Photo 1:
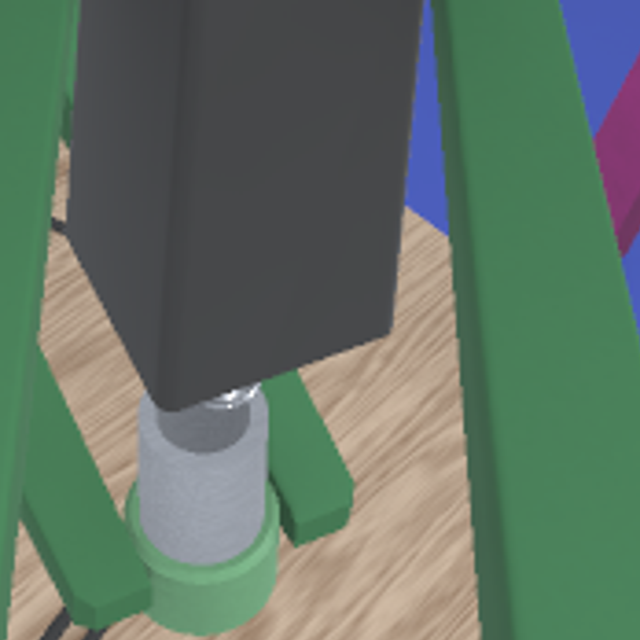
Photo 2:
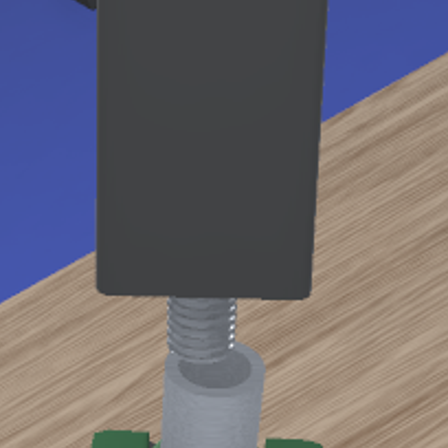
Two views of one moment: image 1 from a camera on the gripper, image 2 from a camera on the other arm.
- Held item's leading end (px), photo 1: (218, 375)
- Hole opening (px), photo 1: (203, 413)
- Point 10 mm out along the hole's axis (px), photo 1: (204, 341)
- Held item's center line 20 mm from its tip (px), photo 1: (230, 224)
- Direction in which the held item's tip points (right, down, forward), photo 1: [-0.06, 0.80, 0.59]
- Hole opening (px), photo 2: (215, 366)
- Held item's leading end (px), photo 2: (200, 345)
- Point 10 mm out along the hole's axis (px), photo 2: (220, 294)
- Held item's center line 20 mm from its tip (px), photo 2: (205, 186)
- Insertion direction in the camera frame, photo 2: [-0.04, 0.77, 0.63]
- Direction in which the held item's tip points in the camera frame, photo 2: [-0.01, 0.79, 0.62]
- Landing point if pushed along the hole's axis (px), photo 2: (199, 369)
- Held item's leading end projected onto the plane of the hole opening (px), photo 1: (217, 399)
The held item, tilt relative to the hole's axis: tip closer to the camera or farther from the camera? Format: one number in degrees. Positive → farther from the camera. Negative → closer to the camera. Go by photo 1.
0
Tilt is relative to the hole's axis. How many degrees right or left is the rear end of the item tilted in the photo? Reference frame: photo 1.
2° right.
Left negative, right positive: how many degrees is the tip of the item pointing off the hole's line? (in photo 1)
-2°
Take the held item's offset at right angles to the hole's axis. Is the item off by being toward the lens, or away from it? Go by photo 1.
Away from the lens, 1.5 mm.
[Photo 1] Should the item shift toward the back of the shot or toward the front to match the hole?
Toward the front
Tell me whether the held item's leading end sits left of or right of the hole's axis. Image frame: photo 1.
Right
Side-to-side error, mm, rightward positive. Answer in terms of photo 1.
1.3 mm
